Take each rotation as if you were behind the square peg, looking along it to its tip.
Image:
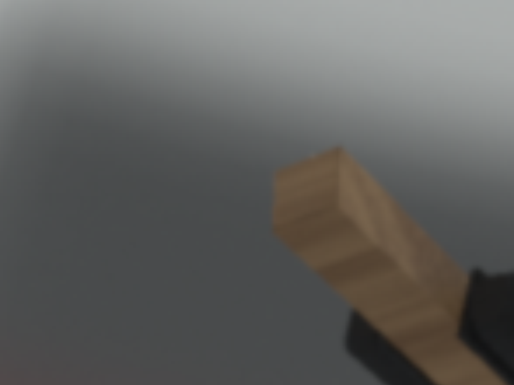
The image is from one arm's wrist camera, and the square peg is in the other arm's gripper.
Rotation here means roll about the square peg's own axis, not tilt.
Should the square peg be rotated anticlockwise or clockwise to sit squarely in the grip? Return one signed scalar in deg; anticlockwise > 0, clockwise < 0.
14
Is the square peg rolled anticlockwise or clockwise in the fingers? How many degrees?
Clockwise, 14°
